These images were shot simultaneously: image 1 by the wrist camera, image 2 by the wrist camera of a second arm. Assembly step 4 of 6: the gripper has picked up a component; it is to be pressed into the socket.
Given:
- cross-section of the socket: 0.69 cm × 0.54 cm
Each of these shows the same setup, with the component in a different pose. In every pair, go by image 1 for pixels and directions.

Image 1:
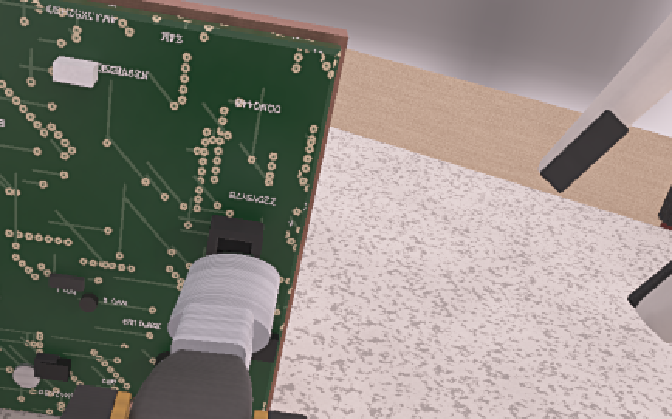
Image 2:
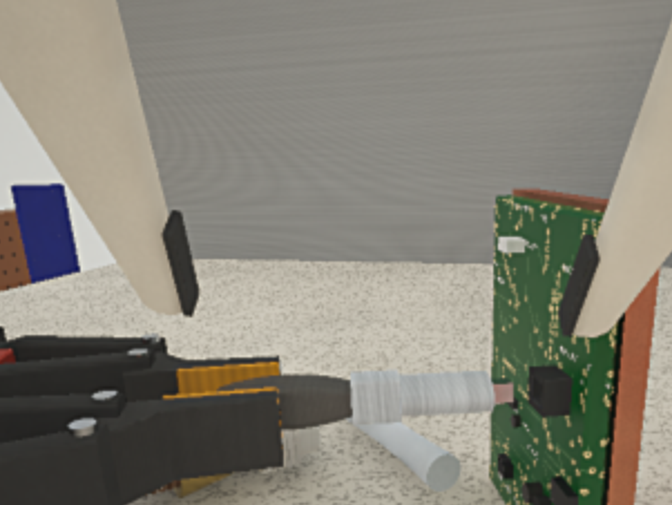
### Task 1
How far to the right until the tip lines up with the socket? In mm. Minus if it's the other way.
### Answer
-1.1
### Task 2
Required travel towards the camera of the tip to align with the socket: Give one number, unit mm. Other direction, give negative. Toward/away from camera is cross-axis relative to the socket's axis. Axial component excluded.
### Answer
-1.4
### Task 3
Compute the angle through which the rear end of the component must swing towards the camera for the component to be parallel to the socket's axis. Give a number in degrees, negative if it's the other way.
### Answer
-0.2
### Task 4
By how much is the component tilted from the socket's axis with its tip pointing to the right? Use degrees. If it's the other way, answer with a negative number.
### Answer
+4.9
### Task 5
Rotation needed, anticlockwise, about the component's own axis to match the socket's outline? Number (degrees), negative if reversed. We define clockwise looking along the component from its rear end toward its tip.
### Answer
-6.4
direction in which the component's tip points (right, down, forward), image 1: [0.09, -0.50, 0.86]

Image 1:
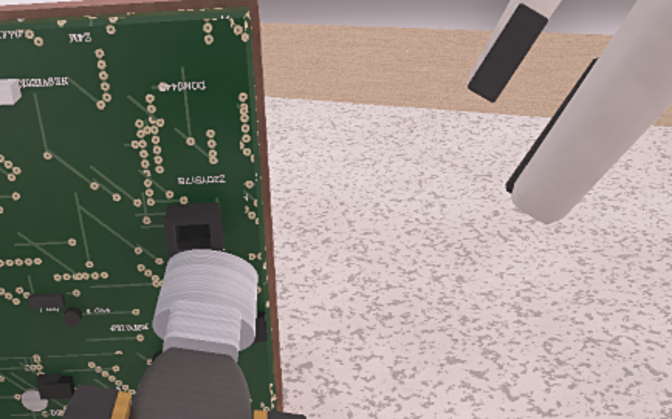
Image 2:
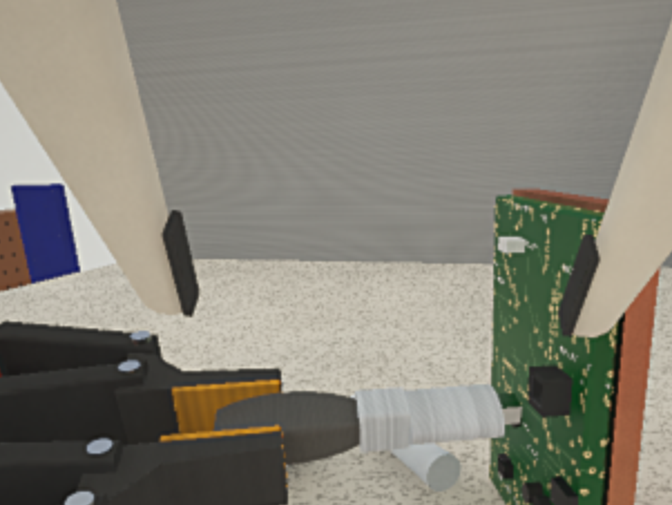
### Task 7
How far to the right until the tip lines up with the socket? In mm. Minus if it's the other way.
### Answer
-4.9
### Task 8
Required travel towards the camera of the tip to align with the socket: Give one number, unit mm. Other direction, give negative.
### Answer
+0.6
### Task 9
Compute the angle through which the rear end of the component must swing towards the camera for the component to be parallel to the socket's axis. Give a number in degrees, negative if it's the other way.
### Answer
0.0
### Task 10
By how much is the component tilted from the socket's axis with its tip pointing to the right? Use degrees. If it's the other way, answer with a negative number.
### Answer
0.0
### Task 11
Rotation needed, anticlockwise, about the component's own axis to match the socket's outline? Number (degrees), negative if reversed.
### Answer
+12.8
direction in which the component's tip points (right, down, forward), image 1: [0.01, -0.51, 0.86]
